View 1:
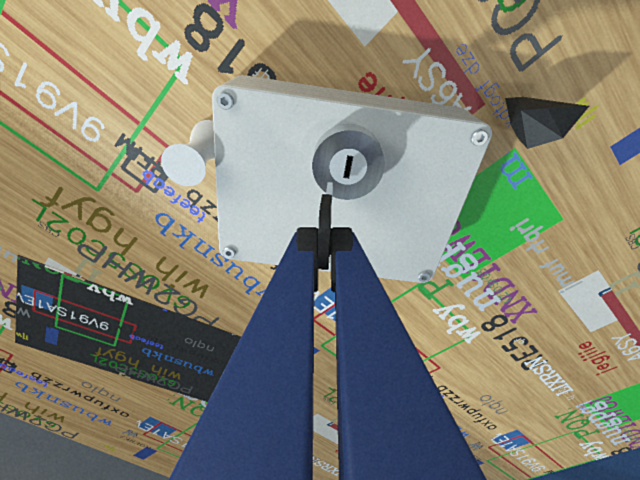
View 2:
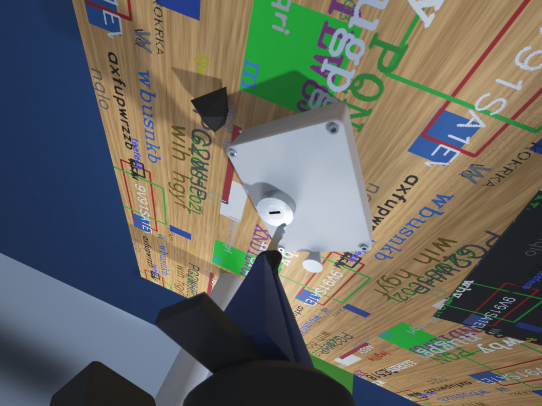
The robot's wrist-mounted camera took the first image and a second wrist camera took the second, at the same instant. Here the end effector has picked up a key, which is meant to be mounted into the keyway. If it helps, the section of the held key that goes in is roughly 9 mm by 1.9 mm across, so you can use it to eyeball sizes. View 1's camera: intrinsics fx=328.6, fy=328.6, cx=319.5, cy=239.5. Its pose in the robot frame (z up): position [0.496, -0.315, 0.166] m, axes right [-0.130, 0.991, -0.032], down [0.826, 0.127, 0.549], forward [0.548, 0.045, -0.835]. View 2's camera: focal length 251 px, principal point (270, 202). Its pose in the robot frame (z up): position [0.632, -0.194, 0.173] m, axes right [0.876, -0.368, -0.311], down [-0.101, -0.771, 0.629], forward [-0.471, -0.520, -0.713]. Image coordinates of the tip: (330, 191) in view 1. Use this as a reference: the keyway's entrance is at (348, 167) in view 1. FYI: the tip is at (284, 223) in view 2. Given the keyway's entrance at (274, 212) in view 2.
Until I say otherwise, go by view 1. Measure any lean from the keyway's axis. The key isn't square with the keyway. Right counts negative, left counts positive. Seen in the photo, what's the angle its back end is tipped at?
1.7°

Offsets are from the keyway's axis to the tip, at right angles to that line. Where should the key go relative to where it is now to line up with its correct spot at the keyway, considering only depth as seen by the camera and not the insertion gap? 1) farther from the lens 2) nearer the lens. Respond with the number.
2

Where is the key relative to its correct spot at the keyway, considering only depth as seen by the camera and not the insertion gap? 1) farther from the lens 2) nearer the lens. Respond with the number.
1

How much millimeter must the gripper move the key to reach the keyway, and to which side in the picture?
7.6 mm to the right

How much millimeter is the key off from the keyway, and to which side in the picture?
7.6 mm to the left

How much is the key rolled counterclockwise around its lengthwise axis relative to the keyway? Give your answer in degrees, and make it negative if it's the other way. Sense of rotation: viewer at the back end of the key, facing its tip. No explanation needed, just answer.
7.4

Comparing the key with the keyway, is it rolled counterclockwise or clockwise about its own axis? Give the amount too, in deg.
7.4 degrees counterclockwise

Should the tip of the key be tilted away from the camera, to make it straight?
No

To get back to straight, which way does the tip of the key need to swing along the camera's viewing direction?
Toward the camera
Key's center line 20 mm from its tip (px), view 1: (327, 210)
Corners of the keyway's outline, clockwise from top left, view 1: (347, 154), (353, 155), (349, 178), (342, 177)
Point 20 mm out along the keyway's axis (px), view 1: (350, 187)
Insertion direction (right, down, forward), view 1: [0.03, -0.55, 0.84]
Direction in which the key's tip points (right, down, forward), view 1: [0.07, -0.47, 0.88]
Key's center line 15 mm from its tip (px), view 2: (277, 239)
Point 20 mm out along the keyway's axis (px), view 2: (266, 231)
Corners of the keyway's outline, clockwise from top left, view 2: (268, 211), (279, 210), (280, 213), (269, 214)
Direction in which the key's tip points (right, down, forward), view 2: [0.37, -0.67, 0.64]
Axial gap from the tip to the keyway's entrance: 6.9 mm
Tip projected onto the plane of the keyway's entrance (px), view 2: (287, 217)
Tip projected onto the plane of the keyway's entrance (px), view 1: (330, 184)

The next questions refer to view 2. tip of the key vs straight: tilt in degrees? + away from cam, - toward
-5.3°

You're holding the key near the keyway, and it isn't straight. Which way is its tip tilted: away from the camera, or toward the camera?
toward
